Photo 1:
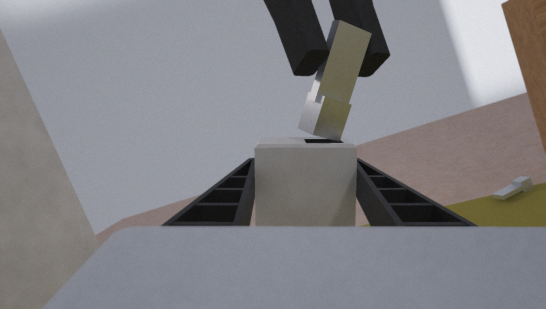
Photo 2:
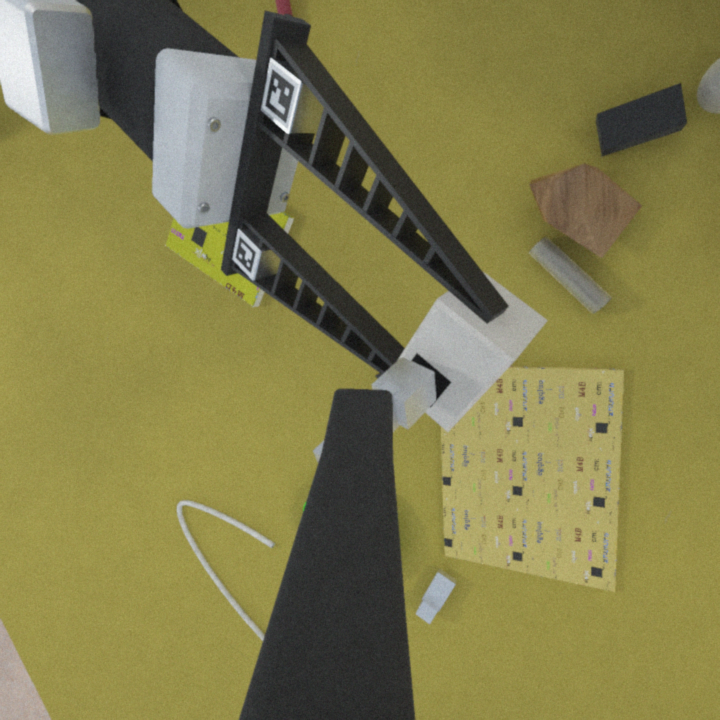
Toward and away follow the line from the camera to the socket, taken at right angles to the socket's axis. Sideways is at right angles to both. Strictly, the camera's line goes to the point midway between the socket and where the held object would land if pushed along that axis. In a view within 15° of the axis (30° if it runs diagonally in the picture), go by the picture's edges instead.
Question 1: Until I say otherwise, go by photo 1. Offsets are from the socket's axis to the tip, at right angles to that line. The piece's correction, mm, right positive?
2.0 mm
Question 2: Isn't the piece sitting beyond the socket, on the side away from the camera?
No
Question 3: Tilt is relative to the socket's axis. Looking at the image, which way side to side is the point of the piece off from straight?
Left
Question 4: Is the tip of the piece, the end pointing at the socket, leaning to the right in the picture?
No
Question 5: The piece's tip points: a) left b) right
a
